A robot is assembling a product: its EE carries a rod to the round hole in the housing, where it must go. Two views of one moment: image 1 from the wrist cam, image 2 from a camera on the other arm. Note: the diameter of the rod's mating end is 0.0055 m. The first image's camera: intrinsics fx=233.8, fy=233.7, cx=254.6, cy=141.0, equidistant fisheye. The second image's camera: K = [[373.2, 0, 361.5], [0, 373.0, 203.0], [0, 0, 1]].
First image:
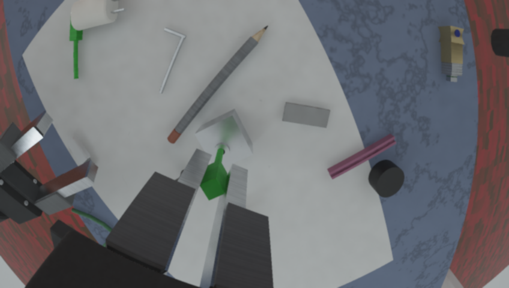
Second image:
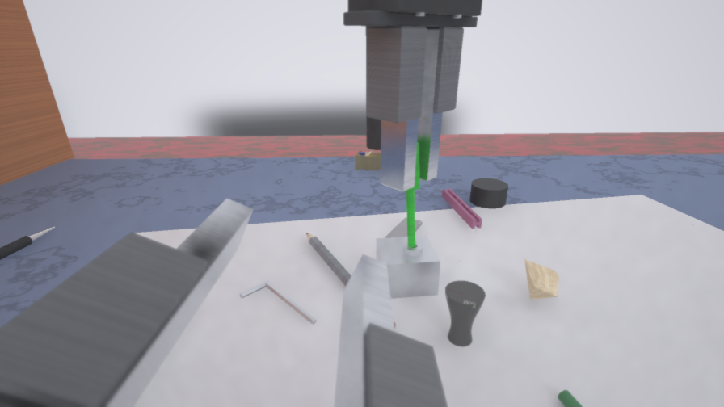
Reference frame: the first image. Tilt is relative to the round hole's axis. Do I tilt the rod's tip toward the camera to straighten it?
Yes.
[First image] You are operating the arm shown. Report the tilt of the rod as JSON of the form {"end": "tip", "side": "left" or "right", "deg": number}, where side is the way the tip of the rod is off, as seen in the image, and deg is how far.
{"end": "tip", "side": "left", "deg": 1.8}
